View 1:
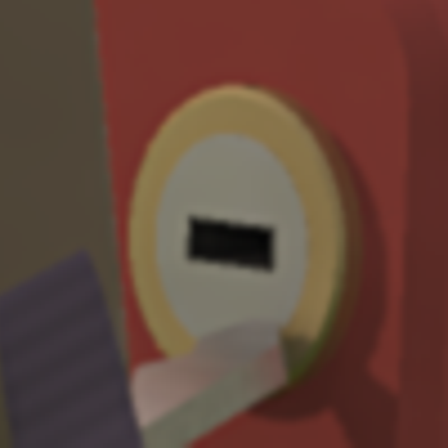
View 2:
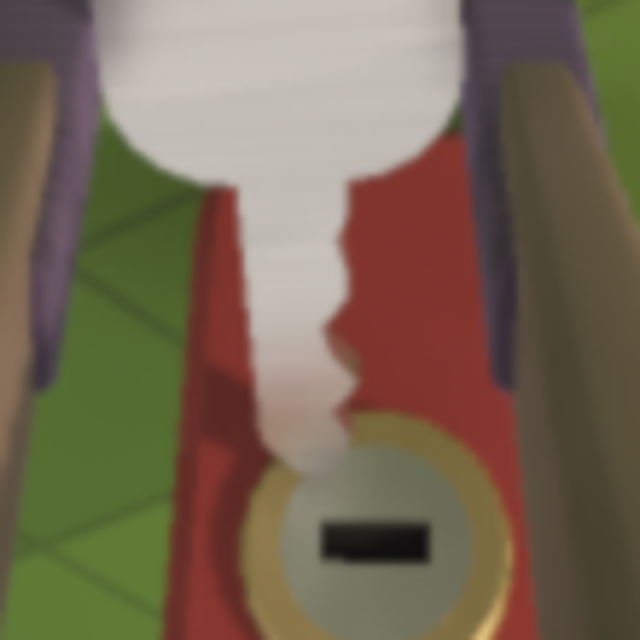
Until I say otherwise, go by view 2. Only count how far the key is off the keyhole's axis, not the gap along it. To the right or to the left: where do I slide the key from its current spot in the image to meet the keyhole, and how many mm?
To the right, 4.0 mm

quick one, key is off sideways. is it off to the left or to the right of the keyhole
to the left

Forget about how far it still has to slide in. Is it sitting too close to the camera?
No

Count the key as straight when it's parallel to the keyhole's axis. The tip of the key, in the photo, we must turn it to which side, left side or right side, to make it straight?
left

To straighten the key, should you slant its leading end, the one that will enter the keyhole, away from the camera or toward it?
away

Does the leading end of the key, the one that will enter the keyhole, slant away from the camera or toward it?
toward

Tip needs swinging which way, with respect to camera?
Away from the camera.
